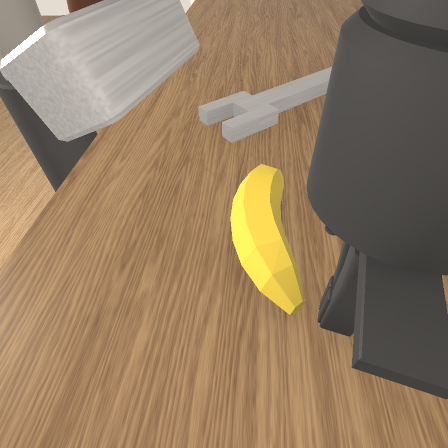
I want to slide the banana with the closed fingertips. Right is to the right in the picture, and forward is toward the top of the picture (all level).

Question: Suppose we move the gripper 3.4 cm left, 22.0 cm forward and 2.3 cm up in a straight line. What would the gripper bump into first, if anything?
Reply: The banana
